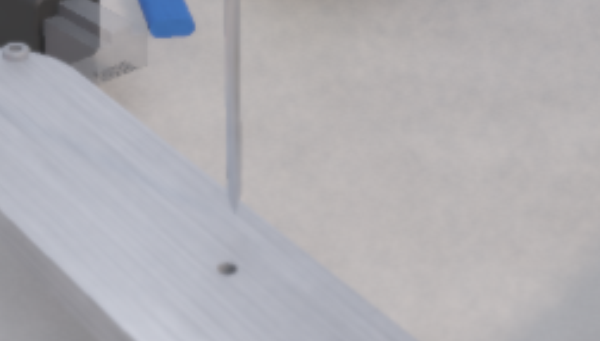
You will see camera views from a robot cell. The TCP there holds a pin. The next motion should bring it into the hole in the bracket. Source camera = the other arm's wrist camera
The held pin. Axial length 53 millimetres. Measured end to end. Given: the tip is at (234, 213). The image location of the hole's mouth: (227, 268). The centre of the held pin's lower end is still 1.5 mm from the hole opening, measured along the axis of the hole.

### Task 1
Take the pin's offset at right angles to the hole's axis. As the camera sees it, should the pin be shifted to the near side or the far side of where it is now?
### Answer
the near side
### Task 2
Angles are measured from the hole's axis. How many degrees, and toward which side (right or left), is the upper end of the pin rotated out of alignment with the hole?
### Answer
3° to the left
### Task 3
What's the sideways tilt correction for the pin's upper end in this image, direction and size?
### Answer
Right, 3°
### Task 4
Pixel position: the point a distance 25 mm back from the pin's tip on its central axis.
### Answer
(232, 34)
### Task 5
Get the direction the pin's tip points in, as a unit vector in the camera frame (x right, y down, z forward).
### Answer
[0.03, 0.72, 0.70]
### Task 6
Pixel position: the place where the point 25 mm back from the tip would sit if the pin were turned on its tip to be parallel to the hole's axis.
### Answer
(243, 33)
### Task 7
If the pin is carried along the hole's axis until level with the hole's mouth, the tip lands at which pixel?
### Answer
(234, 223)
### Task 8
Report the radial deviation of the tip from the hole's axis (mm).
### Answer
11 mm
